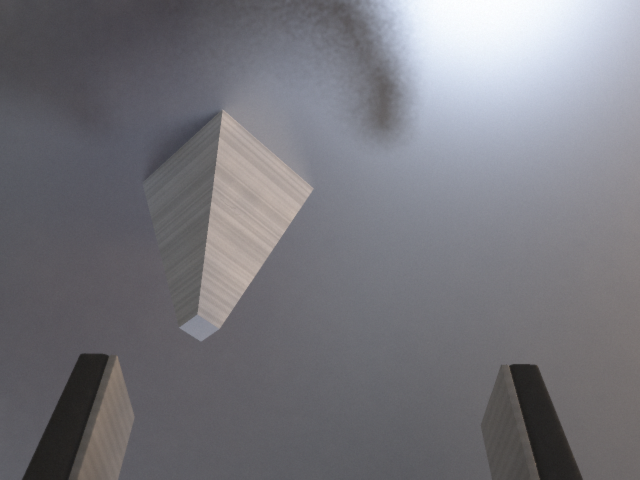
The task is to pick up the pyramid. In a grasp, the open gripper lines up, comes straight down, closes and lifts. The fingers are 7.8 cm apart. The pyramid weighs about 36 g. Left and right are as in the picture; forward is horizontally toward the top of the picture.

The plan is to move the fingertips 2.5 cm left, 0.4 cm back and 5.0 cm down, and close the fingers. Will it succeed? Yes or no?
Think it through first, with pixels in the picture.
Open fingertips: (83, 245) and (363, 253)
Their height above the table: 3.7 cm
Way in: clear.
The fingers overlap it by 2.5 cm from their tips.
Width at the pads: 2.8 cm
Once gripped, the pads press on it about 20° from head-on.
Weight: about 36 g
Center of mass: (221, 221), 0.2 cm horizontally from the middle of where it's gripped
The pads can hold that.
Answer: Yes

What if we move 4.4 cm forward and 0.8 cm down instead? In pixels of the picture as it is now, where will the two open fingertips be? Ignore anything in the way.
(89, 198) and (522, 210)

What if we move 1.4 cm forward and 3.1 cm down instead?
(146, 244) and (474, 253)

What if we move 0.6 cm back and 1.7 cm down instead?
(148, 343) and (472, 351)

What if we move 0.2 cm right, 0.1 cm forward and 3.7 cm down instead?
(167, 267) and (469, 275)

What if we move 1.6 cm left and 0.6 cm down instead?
(61, 363) and (412, 372)

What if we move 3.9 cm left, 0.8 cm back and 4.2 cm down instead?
(29, 276) and (314, 284)
